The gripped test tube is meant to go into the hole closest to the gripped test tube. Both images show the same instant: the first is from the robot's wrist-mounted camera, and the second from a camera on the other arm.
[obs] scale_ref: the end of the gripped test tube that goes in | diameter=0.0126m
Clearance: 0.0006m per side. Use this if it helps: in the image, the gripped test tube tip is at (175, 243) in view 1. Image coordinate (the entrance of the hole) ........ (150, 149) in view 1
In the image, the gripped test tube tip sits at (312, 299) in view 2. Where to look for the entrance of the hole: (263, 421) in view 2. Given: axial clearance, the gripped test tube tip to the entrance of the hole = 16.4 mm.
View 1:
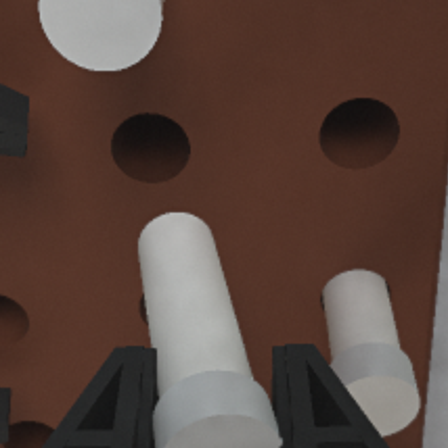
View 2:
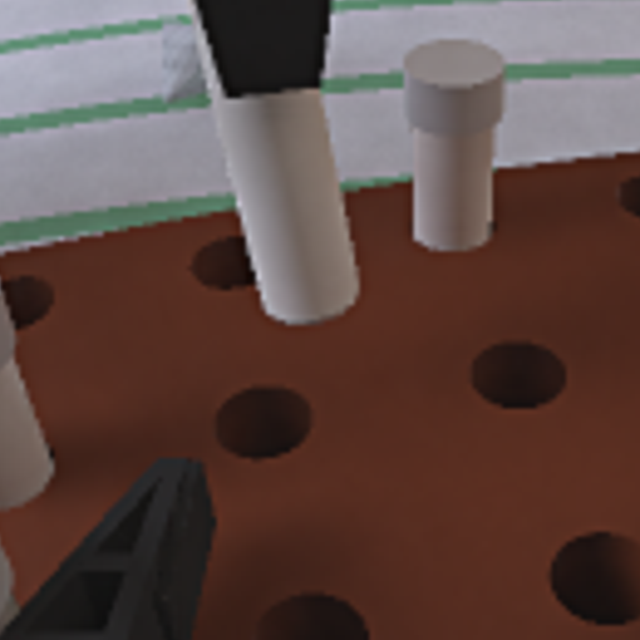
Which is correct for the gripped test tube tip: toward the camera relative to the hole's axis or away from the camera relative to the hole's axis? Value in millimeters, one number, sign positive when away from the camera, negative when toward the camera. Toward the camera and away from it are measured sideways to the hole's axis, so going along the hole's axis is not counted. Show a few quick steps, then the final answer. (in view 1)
View 1: leading end at (175, 243), hole at (150, 149)
View 2: leading end at (312, 299), hole at (263, 421)
Let g be the gap along the axis, d the offset away from view 1's camera, and s the offset to the right in view 1
s ≈ 5.5 mm
In view 1 it looks 14.9 mm out along the axis: 0.49 g + 0.87 d - 0.03 s = 14.9
In view 2 it looks 14.3 mm out along the axis: 0.7 g - 0.12 d + 0.71 s = 14.3
Solving: g = 16.2 mm, d = 8.2 mm
Final answer: +8.2
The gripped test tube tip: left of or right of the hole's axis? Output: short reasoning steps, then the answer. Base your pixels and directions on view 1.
Leading end at (175, 243), hole at (150, 149)
Gap along the axis ≈ 16.4 mm
Pushed straight in, it lands at (178, 191)
Its miss has a component of 31.1 px right
Scale that way ≈ 5.66 px/mm
Offset = 31.1 / 5.66 = 5.5 mm
Final answer: Right
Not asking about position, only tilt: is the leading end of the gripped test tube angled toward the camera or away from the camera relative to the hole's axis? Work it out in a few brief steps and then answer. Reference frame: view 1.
If it were straight, the gripped test tube would be seen about 35° from end-on
It's seen about 29° from end-on
Its tail end leans 35 - 29 = 6° toward the camera, so its leading end points away from the camera
Final answer: Away
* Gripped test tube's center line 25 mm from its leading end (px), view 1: (192, 326)
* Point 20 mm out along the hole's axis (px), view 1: (143, 212)
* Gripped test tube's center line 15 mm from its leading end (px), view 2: (289, 198)
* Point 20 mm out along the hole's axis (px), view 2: (244, 309)
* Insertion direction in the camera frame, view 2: [-0.02, 0.68, 0.74]
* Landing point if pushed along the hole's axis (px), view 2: (322, 389)
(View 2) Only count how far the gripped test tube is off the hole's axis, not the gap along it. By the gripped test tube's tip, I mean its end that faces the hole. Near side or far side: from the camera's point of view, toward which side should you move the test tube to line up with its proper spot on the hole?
Near side
